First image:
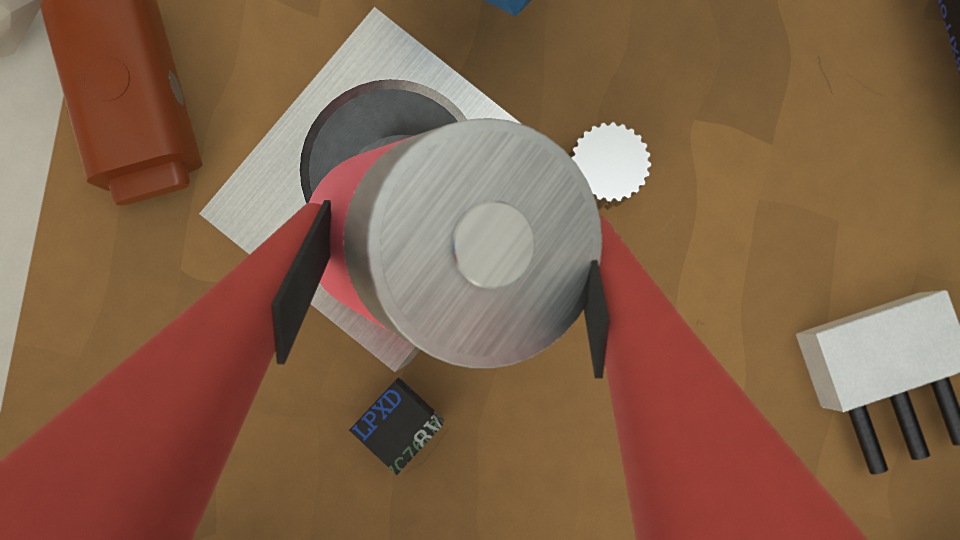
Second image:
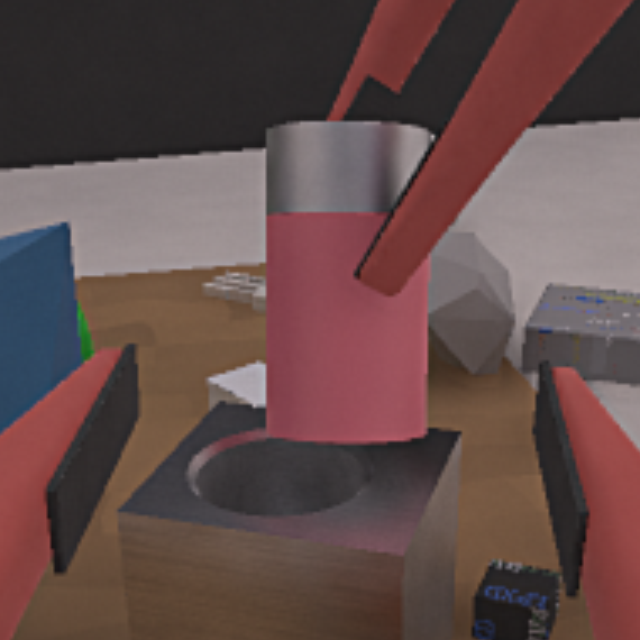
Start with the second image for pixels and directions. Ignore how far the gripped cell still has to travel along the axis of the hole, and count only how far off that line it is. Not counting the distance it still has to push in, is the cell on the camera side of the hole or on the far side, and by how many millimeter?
On the far side, 4.4 mm.
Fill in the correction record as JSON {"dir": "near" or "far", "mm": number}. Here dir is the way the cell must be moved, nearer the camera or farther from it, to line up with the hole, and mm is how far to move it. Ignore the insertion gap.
{"dir": "near", "mm": 4.4}
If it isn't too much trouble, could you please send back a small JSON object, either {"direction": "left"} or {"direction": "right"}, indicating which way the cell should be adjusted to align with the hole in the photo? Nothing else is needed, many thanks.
{"direction": "left"}
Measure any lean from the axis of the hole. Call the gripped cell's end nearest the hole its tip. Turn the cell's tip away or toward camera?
away
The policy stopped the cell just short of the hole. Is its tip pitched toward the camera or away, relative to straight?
Its tip is pitched toward the camera.
